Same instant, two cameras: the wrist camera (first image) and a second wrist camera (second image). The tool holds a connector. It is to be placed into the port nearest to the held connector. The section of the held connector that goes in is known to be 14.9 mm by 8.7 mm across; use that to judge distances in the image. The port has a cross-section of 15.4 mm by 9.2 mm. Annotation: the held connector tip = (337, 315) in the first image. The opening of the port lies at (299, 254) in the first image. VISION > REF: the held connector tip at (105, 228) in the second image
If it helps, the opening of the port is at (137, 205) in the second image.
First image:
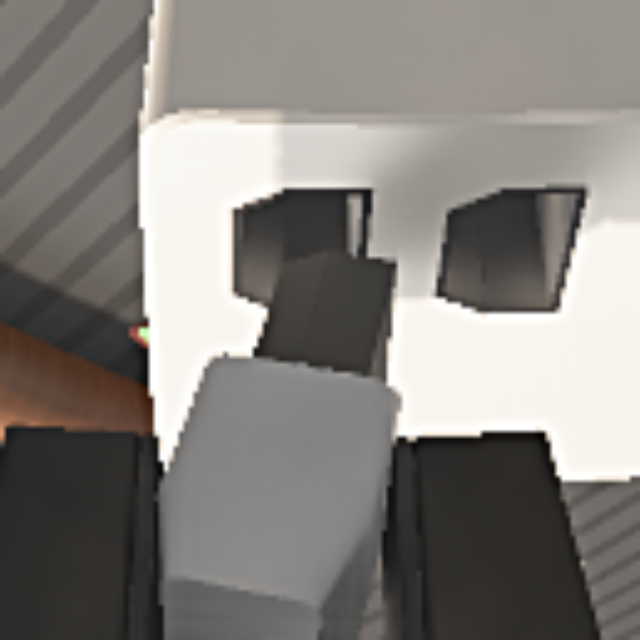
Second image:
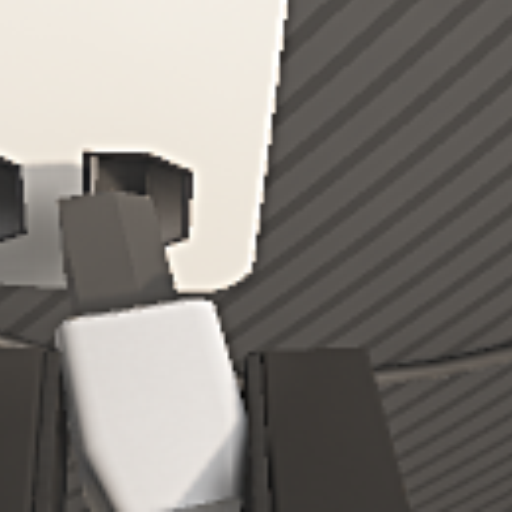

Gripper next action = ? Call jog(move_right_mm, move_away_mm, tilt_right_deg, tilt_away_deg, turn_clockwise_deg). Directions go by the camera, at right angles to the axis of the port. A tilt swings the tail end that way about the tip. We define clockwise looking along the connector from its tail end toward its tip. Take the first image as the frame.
jog(-2.9, -2.2, 12, 8, 1)
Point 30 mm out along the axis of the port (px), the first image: (300, 585)
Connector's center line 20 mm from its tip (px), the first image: (279, 509)
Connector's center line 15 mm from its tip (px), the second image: (137, 363)
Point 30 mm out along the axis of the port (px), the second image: (132, 466)
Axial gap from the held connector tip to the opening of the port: 4.6 mm
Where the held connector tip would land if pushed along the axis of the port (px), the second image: (107, 192)
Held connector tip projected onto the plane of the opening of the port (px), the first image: (336, 269)

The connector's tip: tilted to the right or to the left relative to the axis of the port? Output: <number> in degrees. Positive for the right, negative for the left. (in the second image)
-13

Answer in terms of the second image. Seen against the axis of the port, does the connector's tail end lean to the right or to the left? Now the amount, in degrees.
13° right
